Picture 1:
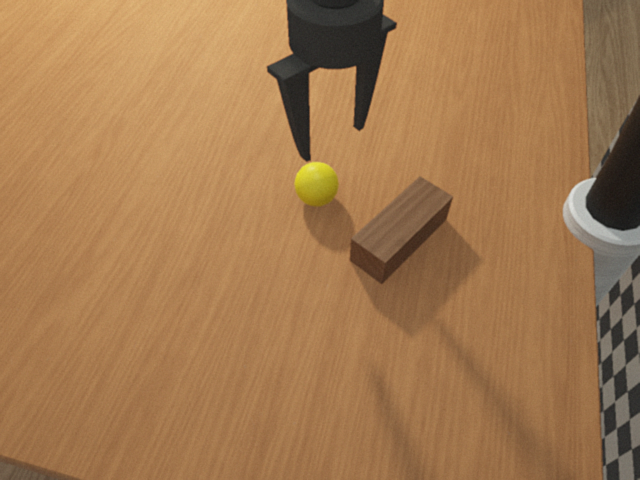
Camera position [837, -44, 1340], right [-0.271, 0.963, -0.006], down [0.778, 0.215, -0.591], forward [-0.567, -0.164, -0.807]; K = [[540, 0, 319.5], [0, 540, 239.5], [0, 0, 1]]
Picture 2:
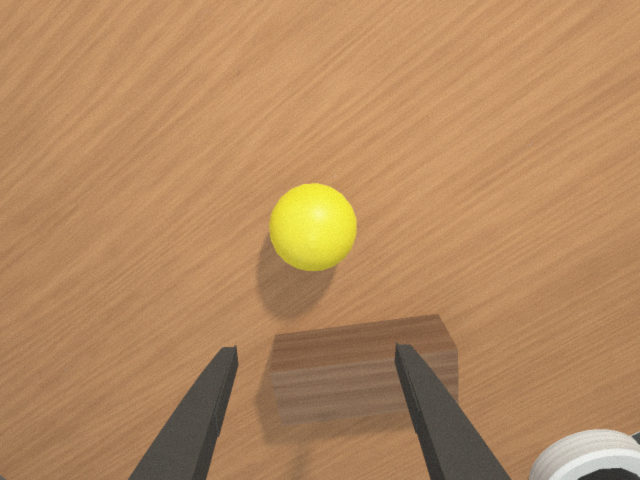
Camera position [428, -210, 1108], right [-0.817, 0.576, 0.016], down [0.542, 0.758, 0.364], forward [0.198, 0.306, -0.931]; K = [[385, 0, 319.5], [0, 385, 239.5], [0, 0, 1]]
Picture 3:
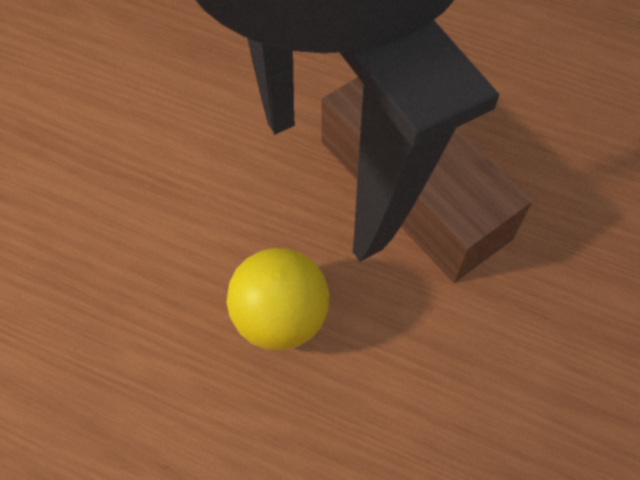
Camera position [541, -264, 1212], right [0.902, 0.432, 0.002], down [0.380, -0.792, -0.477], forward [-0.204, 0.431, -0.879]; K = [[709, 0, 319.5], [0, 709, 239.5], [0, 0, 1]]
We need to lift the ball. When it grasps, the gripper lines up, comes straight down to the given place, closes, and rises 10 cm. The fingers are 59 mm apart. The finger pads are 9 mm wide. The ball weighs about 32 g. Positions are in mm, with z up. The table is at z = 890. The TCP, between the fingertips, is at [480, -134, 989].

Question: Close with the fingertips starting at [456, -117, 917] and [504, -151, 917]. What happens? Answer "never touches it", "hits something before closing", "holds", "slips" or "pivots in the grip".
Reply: slips
